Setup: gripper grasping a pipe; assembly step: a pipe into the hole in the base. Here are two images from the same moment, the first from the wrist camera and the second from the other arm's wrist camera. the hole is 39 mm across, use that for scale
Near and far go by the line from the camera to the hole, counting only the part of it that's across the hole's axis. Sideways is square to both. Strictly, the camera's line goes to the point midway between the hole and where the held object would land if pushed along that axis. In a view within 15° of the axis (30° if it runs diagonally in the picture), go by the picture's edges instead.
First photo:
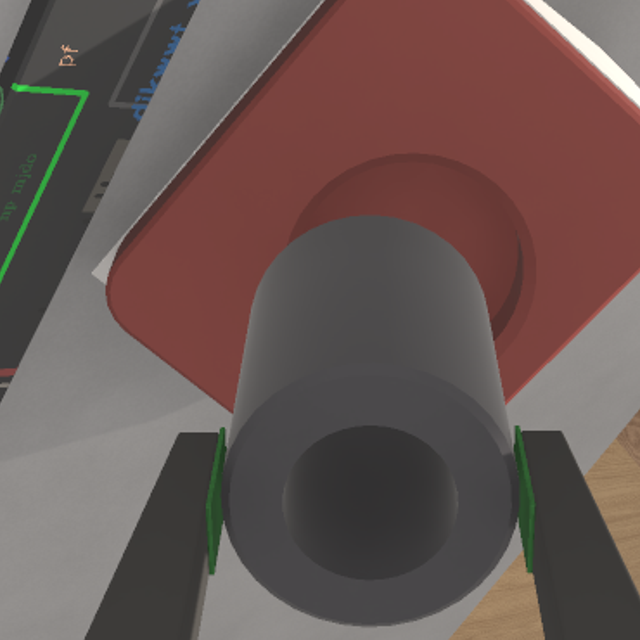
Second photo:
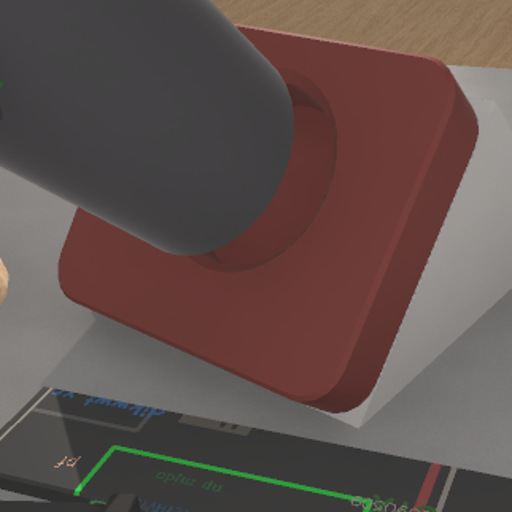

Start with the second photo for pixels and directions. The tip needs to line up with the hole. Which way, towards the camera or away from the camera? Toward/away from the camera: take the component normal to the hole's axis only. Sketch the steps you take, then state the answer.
The second photo: tip at x=203, y=151, hole at x=245, y=169
The first photo: tip at x=369, y=329, hole at x=409, y=277
Let g be the gap along the axis, d the offset away from the second photo's camera, and s the offset downward in the second photo
s ≈ 2.1 mm
In the second photo it looks 7.7 mm out along the axis: 0.7 g + 0.71 d - 0.01 s = 7.7
In the first photo it looks -7.4 mm across the axis (right is positive): 0.9 d - 0.43 s = -7.4
Solving: g = 18.4 mm, d = -7.2 mm
Answer: away

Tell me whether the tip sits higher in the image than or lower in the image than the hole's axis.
lower

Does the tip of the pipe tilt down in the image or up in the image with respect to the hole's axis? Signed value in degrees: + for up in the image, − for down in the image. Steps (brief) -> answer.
Tip at x=203, y=151
30 mm back along its center line: x=71, y=53
If it were straight, that would be at x=69, y=51
The difference has a component of 0.0 px up in the image
At about 7.17 px/mm, that's 0.0 / 7.17 = 0.0 mm
Its tail end leans asin(0.0 / 30) = 0° that way
Answer: 0

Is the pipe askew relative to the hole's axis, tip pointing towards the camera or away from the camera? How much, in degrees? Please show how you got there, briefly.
Tip at x=203, y=151
30 mm back along its center line: x=71, y=53
If it were straight, that would be at x=69, y=51
The difference has a component of 2.8 px towards the camera
At about 4.5 px/mm, that's 2.8 / 4.5 = 0.6 mm
Its tail end leans asin(0.6 / 30) = 1° that way, so its tip points away from the camera
Answer: 1° away

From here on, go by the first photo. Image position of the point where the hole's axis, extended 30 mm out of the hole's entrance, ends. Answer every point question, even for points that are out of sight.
x=418, y=344

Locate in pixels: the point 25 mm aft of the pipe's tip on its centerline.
x=369, y=394

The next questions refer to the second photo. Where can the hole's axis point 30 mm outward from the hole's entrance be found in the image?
x=140, y=88

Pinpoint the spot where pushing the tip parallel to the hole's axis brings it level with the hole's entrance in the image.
x=261, y=195

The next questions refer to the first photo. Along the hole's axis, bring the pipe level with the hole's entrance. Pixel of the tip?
x=367, y=290
